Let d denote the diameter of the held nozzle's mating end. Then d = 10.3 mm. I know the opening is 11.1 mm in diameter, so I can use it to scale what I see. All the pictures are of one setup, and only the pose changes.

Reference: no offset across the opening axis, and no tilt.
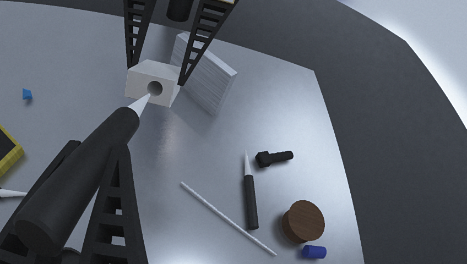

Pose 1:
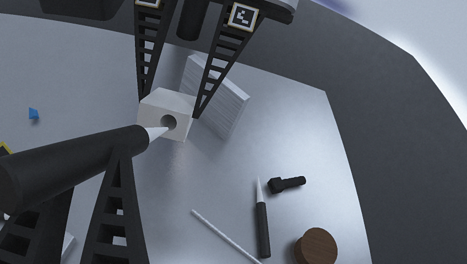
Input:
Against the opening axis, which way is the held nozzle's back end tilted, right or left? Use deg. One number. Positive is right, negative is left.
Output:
-6
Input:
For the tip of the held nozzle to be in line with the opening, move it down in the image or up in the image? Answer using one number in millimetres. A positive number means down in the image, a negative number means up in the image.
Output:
-2.6
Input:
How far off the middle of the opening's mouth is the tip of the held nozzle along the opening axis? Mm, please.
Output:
4.0 mm

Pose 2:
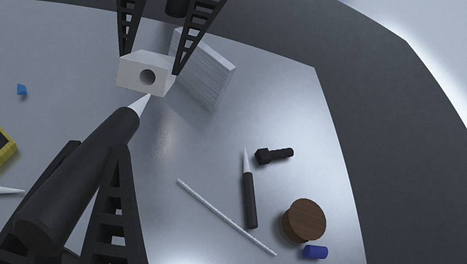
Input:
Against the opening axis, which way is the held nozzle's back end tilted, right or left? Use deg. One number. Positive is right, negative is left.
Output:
0
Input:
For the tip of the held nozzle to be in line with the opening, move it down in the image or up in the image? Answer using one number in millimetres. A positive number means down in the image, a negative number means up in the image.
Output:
-9.6
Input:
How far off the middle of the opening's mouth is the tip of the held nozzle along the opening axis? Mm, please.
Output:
8.7 mm

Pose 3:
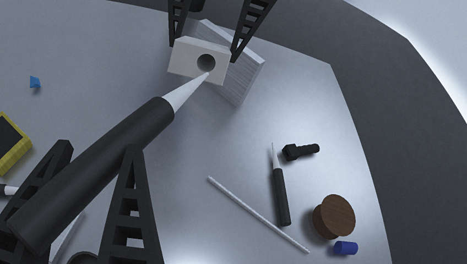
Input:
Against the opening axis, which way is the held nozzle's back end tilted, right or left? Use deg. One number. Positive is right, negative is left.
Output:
-24
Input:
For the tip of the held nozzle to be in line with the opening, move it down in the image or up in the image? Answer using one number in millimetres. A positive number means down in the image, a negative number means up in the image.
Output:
-5.4
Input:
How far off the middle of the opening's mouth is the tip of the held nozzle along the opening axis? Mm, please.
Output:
Hard to tell from nearly end-on: about 0 to 12 mm. A look from the side would settle it.
